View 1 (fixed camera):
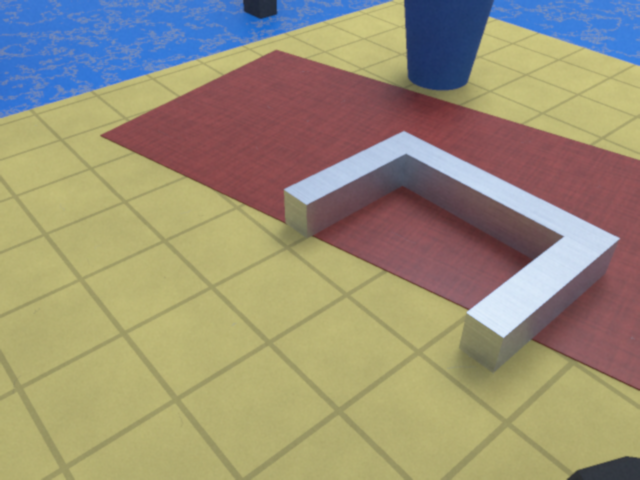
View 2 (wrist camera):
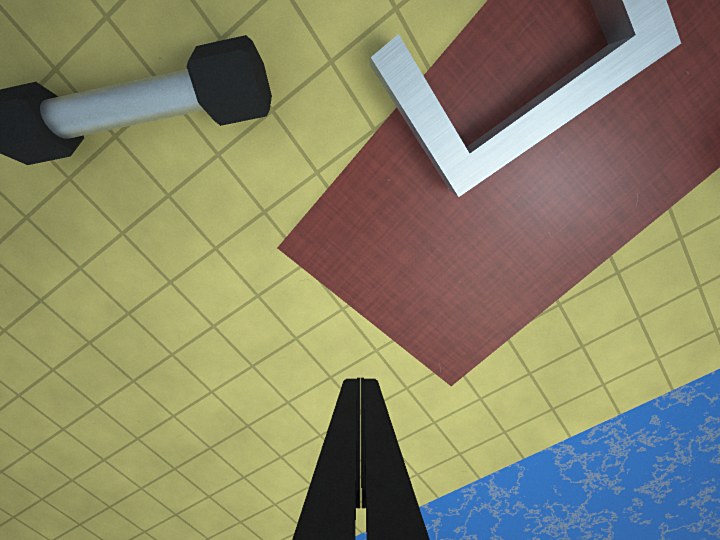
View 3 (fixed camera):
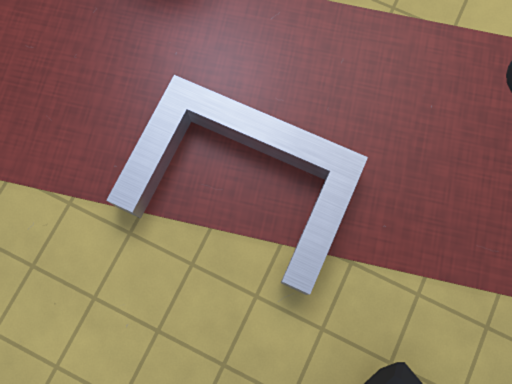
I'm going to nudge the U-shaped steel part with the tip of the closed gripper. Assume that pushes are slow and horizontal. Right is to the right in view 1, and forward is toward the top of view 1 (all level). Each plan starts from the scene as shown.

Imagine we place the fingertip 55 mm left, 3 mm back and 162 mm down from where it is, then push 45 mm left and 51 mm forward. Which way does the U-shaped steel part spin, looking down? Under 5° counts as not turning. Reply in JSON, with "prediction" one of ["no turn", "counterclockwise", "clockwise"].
{"prediction": "no turn"}

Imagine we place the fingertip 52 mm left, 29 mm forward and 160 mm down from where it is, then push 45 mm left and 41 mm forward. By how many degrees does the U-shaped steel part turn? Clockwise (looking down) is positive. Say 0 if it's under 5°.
0
